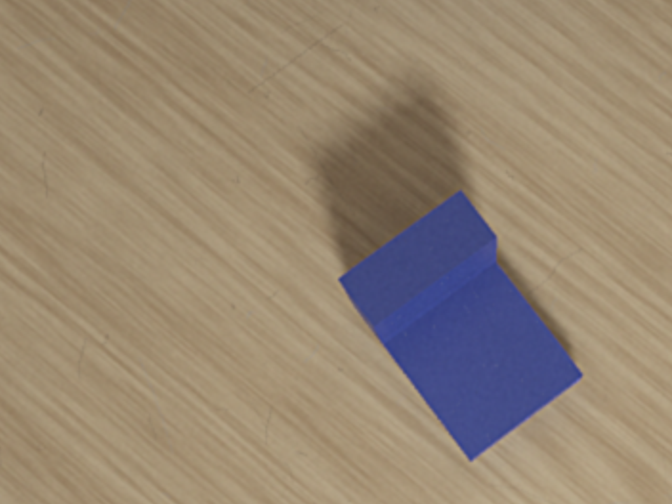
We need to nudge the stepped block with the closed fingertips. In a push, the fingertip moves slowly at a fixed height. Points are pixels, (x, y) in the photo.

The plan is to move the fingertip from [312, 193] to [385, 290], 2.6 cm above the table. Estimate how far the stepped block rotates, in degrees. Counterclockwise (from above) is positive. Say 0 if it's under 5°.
15

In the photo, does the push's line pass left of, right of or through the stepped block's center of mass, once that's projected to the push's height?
Left of it

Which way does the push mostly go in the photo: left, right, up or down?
down
